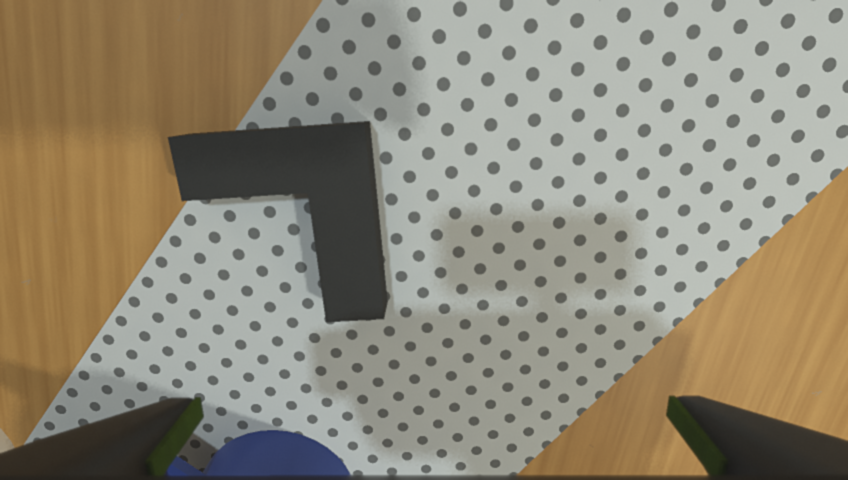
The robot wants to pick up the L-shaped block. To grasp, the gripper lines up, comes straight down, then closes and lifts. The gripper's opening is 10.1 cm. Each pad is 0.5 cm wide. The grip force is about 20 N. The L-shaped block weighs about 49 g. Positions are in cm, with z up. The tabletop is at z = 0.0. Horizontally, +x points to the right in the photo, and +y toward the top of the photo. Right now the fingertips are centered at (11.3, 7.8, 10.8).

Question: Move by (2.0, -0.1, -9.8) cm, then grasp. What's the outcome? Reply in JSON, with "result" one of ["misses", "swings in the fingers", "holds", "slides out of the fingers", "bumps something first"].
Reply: {"result": "bumps something first"}

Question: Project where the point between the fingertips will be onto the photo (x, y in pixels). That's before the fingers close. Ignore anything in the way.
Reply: (479, 260)

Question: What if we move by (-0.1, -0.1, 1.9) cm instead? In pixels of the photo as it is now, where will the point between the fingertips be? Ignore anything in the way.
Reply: (425, 473)

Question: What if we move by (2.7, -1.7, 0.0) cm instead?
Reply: (550, 470)

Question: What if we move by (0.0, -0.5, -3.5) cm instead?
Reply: (432, 346)

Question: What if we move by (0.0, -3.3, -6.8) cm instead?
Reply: (431, 368)

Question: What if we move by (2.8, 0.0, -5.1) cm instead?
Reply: (520, 307)
